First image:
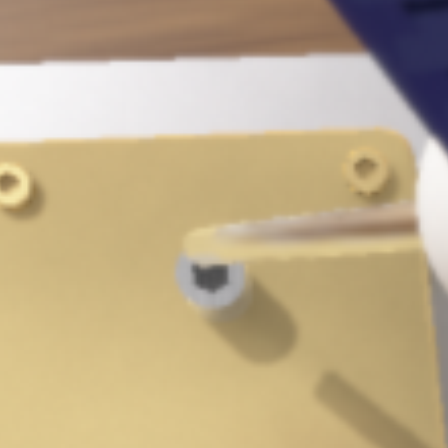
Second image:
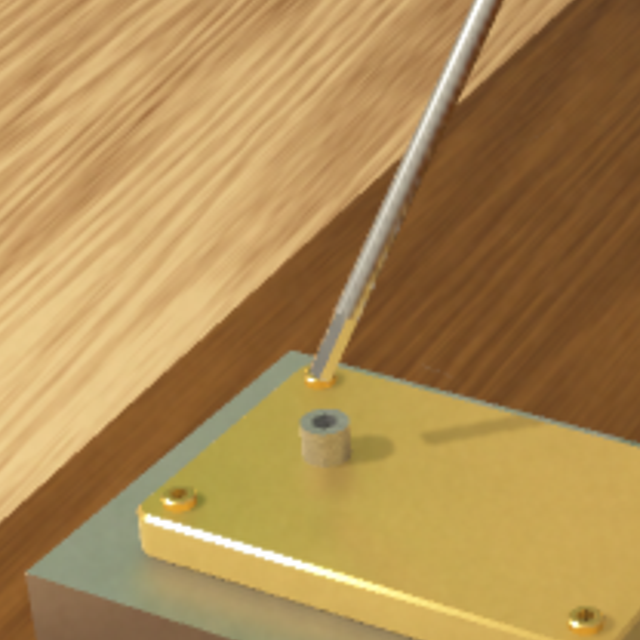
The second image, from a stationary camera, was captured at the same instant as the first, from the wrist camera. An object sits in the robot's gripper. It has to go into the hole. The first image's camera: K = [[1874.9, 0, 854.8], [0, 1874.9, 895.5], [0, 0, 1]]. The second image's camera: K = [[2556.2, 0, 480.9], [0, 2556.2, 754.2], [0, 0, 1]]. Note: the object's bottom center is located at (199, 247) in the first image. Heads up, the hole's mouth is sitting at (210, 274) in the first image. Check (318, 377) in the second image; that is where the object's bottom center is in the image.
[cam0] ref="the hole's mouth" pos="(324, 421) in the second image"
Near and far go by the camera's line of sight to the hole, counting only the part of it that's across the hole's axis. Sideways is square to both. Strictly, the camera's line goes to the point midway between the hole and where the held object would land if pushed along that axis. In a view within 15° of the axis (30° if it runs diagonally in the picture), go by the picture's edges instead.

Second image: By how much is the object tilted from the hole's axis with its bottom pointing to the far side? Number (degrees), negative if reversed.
-15
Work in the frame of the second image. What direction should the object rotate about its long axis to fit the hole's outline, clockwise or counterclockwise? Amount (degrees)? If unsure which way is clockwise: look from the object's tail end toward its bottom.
Can't tell exactly from this view: somewhere between 24° clockwise and 4° counterclockwise. A closer look or another angle would help.
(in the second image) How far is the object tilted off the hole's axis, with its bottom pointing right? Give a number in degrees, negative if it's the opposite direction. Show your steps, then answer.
Bottom at (318, 377)
50 mm back along its center line: (463, 56)
If it were straight, that would be at (294, 49)
The difference has a component of 171.7 px right
At about 7.36 px/mm, that's 171.7 / 7.36 = 23.3 mm
Its tail end leans asin(23.3 / 50) = 28° that way, so its bottom points left
So: -28
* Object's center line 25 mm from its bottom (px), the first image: (285, 238)
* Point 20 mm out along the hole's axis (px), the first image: (173, 211)
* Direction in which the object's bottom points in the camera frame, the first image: [-0.60, -0.23, 0.77]
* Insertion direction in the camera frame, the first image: [-0.16, -0.02, 0.99]
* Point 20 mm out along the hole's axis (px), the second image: (315, 300)
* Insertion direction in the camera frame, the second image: [0.03, 0.78, 0.63]
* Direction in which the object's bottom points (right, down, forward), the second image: [-0.42, 0.84, 0.34]
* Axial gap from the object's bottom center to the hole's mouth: 7.2 mm
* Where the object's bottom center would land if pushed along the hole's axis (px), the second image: (321, 420)
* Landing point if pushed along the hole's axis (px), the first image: (211, 268)
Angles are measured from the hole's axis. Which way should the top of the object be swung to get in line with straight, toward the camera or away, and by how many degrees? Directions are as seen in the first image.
Away from the camera, 26°
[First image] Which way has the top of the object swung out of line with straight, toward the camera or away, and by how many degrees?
Toward the camera, 26°
